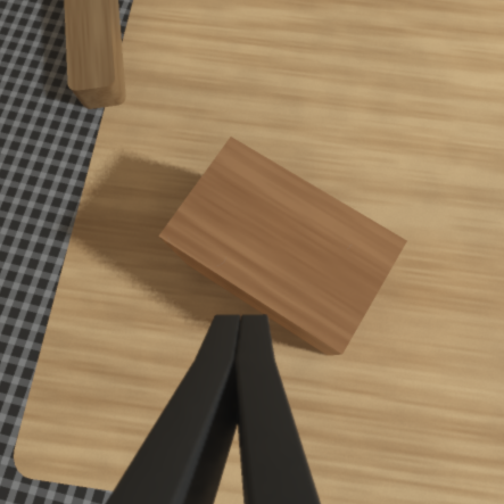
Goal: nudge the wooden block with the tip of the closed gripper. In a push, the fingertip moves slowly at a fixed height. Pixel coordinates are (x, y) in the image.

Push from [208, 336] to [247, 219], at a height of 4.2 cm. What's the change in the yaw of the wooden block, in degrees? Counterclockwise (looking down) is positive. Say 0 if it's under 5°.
-38
